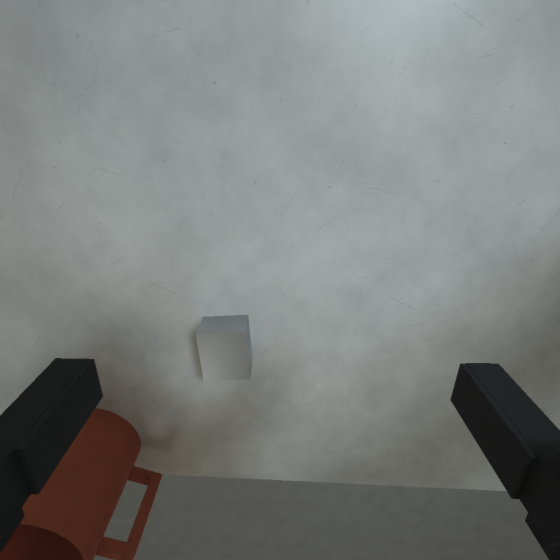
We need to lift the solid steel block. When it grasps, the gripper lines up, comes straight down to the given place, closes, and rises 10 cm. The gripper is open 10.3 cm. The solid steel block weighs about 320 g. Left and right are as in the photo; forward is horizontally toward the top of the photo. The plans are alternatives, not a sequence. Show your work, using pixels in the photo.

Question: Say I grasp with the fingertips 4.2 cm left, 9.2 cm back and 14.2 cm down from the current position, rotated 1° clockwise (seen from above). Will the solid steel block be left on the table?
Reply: Open fingertips: (157, 352) and (291, 355)
Their height above the table: 2.2 cm
Way in: clear.
The fingers overlap it by 0.4 cm from their tips.
Width at the pads: 3.7 cm
Once gripped, the pads press on it about 5° from head-on.
Weight: about 320 g
Center of mass: (226, 347), 0.1 cm horizontally from the middle of where it's gripped
The pads can hold that.
Answer: No

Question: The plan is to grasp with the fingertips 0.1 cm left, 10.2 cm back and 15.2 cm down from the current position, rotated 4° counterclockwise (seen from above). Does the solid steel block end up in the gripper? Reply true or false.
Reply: Open fingertips: (214, 358) and (342, 353)
Their height above the table: 1.2 cm
Way in: a finger hits the solid steel block at (210, 376).
Answer: false

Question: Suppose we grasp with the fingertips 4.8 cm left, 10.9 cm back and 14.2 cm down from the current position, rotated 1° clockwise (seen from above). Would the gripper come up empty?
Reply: Open fingertips: (151, 369) and (283, 371)
Their height above the table: 2.2 cm
Way in: clear.
The fingers overlap it by 0.4 cm from their tips.
Width at the pads: 3.7 cm
Once gripped, the pads press on it head-on.
Weight: about 320 g
Center of mass: (226, 347), 1.7 cm horizontally from the middle of where it's gripped
The pads can hold that.
Answer: No.

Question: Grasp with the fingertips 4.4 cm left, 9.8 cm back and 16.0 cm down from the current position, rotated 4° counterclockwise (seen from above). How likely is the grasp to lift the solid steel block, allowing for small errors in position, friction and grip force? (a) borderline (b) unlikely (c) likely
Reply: Open fingertips: (163, 348) and (288, 343)
Their height above the table: 0.4 cm
Way in: clear.
The fingers overlap it by 2.2 cm from their tips.
Width at the pads: 3.5 cm
Once gripped, the pads press on it head-on.
Weight: about 320 g
Center of mass: (226, 347), 0.5 cm horizontally from the middle of where it's gripped
The pads can hold that.
Answer: c
